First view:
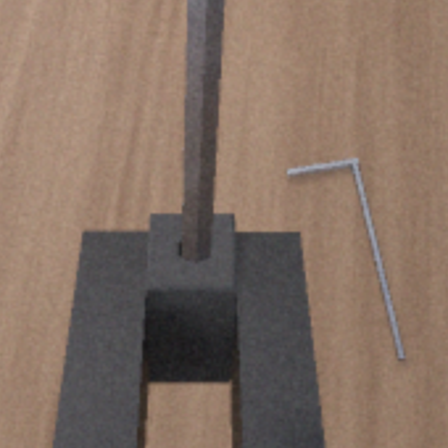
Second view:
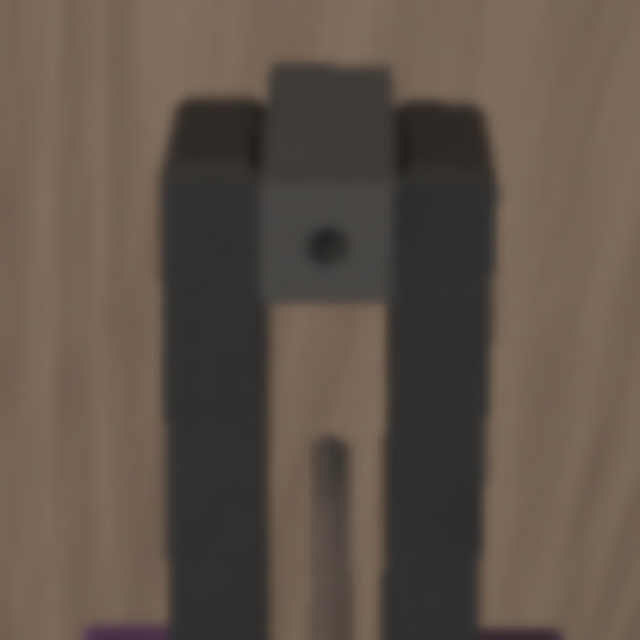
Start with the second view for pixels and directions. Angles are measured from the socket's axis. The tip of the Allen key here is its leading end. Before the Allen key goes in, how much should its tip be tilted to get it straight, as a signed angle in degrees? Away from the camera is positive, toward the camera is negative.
-4°
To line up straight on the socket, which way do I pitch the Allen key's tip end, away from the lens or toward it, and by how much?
Toward the lens, 4°
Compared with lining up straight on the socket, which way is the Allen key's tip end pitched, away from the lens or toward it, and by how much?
Away from the lens, 4°
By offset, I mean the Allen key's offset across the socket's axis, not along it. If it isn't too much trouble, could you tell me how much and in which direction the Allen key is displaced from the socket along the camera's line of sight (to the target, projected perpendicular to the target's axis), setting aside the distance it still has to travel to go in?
10.9 mm away from the camera
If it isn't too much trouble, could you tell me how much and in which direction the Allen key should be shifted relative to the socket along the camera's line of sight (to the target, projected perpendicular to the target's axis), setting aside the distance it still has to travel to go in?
10.9 mm toward the camera
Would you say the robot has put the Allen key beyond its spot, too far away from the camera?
Yes
